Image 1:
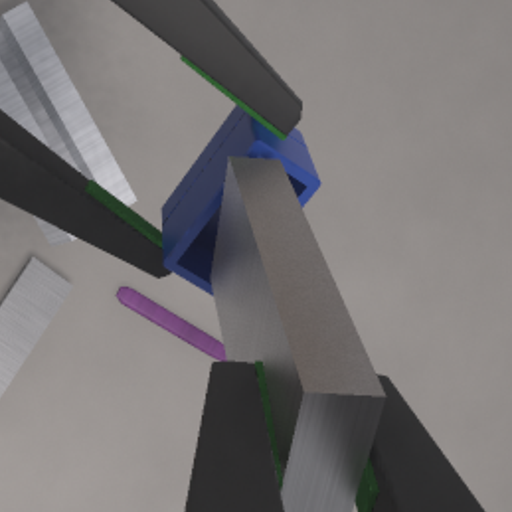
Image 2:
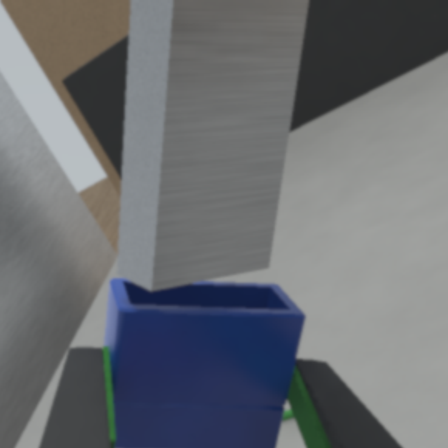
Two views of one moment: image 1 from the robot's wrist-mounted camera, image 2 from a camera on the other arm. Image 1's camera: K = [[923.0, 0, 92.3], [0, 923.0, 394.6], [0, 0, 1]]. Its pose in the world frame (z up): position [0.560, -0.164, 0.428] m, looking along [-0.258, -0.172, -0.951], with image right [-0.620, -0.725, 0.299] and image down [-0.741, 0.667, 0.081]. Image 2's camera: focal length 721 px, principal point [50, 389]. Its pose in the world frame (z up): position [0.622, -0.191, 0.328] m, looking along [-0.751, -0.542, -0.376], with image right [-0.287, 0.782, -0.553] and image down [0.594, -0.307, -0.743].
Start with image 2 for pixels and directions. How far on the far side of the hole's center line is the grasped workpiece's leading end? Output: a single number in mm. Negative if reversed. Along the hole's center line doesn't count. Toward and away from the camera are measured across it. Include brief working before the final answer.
Image 2: tip at [194, 271], hole at [203, 295]
Image 1: tip at [243, 221], hole at [239, 226]
Let g be the gap along the axis, d the offset away from image 2's camera, and s the offset to the right in image 2
s ≈ -1.9 mm
In image 2 it looks 3.2 mm out along the axis: 0.94 g + 0.33 d = 3.2
In image 1 it looks -0.5 mm out along the axis: 0.43 g + 0.79 d + 0.43 s = -0.5
Solving: g = 4.0 mm, d = -1.8 mm
Answer: -1.8
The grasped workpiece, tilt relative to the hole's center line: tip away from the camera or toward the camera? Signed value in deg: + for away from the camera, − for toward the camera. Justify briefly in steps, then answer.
If it were straight, the grasped workpiece would be seen about 72° from end-on
It's seen about 73° from end-on
Its rear end leans 73 - 72 = 1° away from the camera, so its tip points toward the camera
Answer: -1
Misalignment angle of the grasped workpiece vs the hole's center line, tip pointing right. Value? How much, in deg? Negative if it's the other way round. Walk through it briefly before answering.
Tip at [194, 271]
30 mm back along its center line: [217, 42]
If it were straight, that would be at [227, 42]
The difference has a component of 10.1 px left
At about 8.05 px/mm, that's 10.1 / 8.05 = 1.3 mm
Its rear end leans asin(1.3 / 30) = 2° that way, so its tip points right
Answer: 2
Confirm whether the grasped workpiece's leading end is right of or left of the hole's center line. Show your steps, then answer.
Tip at [194, 271], hole at [203, 295]
Gap along the axis ≈ 4.1 mm
Pushed straight in, it lands at [190, 297]
Its miss has a component of 13.0 px left
Scale that way ≈ 6.83 px/mm
Offset = 13.0 / 6.83 = 1.9 mm
Answer: Left
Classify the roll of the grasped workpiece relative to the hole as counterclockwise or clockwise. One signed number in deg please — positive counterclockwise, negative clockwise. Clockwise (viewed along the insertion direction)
28
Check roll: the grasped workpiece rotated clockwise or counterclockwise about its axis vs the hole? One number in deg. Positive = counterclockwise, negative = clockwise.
28
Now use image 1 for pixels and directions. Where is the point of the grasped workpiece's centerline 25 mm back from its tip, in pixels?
[265, 293]
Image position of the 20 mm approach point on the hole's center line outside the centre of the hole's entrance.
[250, 282]
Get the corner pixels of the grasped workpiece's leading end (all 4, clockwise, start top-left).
[228, 156], [280, 159], [257, 282], [210, 279]
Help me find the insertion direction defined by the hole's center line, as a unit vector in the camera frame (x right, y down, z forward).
[0.05, -0.58, 0.81]
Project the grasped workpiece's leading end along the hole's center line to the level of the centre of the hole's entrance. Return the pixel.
[241, 211]
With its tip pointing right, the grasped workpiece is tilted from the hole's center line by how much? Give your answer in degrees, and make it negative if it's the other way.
-2
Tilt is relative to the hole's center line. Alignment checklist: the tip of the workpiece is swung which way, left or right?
left
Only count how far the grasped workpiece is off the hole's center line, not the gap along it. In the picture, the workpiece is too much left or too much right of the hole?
Too much right
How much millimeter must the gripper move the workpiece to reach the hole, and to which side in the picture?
0.8 mm to the left
